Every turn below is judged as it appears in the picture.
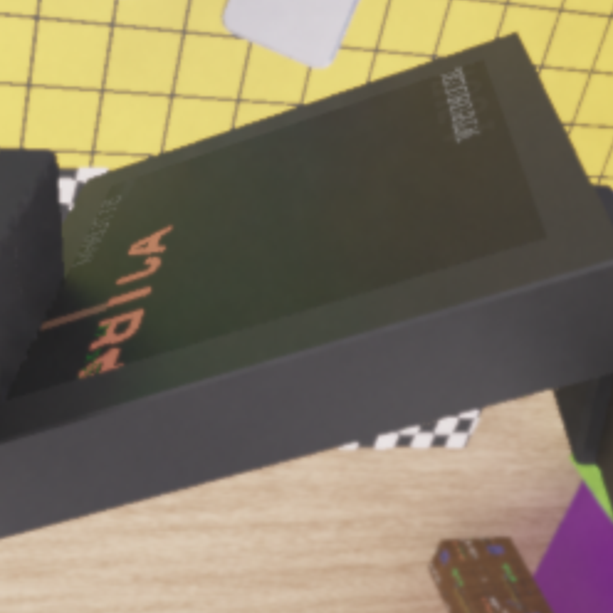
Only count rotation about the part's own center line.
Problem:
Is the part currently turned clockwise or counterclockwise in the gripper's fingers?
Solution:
counterclockwise

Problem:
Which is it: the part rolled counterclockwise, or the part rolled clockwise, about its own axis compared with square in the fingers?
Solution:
counterclockwise
